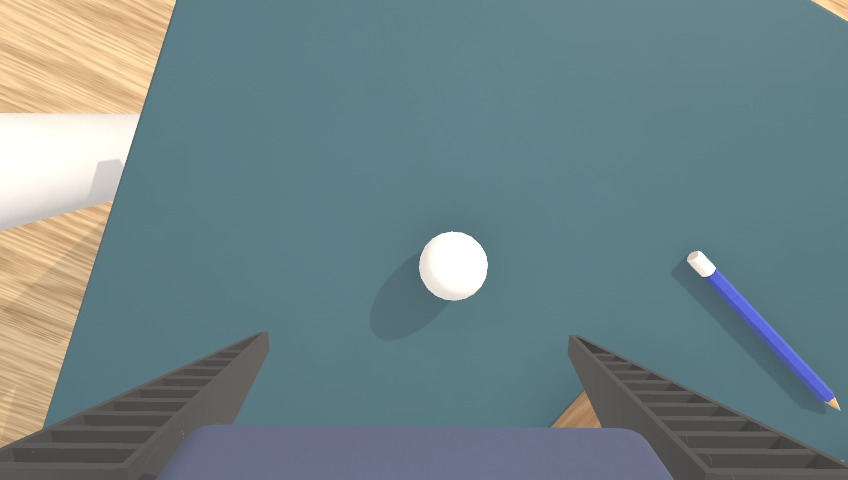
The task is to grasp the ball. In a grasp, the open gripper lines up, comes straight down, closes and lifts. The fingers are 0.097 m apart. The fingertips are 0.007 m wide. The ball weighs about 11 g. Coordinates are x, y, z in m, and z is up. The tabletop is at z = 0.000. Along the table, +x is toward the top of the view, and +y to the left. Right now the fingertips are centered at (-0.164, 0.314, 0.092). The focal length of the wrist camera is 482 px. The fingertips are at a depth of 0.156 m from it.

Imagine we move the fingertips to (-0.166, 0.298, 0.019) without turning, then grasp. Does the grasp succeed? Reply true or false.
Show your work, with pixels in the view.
Open fingertips: (350, 276) and (556, 278)
Their height above the table: 0.019 m
Way in: clear.
The fingers overlap it by 0.013 m from their tips.
Width at the pads: 0.031 m
Once gripped, the pads press on it about 15° from head-on.
Weight: about 11 g
Center of mass: (453, 265), 0.005 m horizontally from the middle of where it's gripped
The pads can hold that.
Answer: true

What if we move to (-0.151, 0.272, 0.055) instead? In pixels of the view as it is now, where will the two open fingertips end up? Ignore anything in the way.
(403, 268) and (651, 271)

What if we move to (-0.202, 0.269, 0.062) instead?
(410, 394) and (649, 396)
